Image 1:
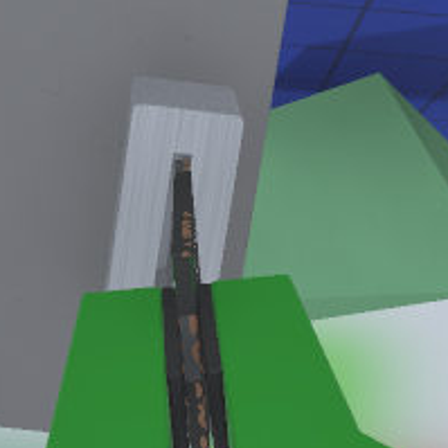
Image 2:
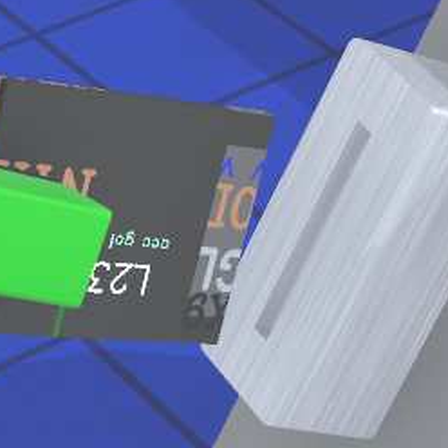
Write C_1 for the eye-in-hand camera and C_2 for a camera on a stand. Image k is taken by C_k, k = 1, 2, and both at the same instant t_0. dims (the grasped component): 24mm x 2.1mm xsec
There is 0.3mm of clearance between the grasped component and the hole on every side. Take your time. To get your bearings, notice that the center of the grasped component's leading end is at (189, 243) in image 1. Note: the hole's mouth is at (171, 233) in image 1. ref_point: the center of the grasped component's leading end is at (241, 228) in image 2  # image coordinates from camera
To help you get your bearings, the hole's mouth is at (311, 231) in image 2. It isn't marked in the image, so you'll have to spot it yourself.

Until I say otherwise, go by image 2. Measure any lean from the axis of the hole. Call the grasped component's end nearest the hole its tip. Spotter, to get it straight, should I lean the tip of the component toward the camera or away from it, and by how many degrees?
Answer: Toward the camera, 2°
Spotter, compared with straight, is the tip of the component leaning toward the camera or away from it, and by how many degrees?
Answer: Away from the camera, 2°
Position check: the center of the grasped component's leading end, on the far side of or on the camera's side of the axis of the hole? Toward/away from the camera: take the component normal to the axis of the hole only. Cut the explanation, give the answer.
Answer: Far side
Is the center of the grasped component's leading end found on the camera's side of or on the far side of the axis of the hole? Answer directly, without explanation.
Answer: Far side
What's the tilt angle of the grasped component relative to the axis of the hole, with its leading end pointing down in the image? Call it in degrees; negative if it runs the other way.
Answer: -5
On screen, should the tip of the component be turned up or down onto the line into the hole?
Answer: down
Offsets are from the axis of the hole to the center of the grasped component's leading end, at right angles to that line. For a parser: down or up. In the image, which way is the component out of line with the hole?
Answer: down
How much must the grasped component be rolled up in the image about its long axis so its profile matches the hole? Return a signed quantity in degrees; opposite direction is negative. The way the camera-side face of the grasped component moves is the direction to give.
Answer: -13
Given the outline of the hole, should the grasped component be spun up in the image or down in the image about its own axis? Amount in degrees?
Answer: 13° down
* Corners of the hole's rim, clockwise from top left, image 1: (173, 152), (192, 154), (168, 311), (150, 308)
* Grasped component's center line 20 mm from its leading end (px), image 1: (190, 310)
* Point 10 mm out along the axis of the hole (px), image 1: (174, 266)
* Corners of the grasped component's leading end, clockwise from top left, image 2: (264, 111), (277, 116), (218, 344), (206, 337)
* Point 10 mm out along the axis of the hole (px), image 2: (235, 216)
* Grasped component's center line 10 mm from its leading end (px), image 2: (162, 221)
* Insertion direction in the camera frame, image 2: [0.74, 0.16, 0.65]
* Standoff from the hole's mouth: 6.8 mm
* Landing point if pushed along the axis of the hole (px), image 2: (292, 238)
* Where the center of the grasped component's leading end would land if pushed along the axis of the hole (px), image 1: (187, 221)
